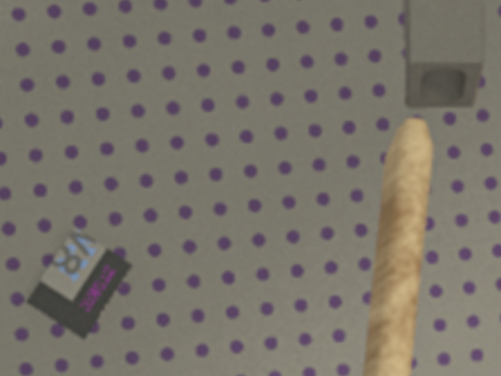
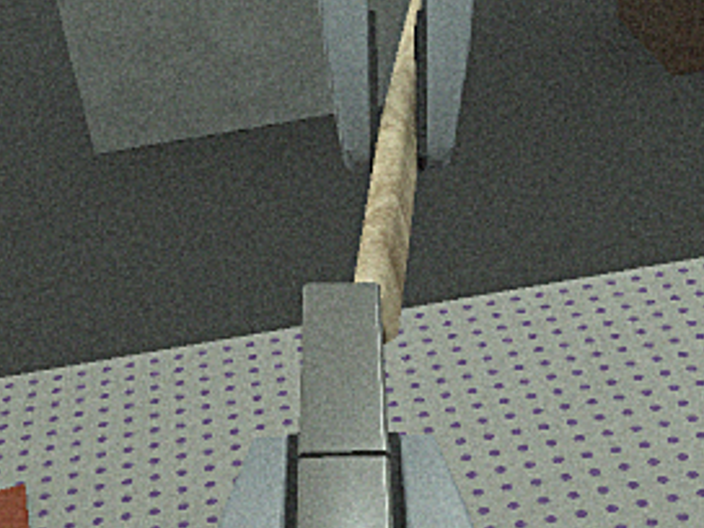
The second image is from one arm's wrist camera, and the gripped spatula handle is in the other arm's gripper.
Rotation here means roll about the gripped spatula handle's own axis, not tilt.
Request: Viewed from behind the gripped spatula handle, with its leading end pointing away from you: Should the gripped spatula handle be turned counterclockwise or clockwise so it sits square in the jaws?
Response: counterclockwise

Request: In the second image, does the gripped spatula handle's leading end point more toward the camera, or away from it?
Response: toward

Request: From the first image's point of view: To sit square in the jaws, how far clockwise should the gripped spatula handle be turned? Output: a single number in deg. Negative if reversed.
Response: -17

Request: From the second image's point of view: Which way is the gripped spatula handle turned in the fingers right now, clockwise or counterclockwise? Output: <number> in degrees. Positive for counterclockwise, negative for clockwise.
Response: 17

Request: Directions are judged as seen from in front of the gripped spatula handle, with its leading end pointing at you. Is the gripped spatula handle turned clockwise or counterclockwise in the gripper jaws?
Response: counterclockwise
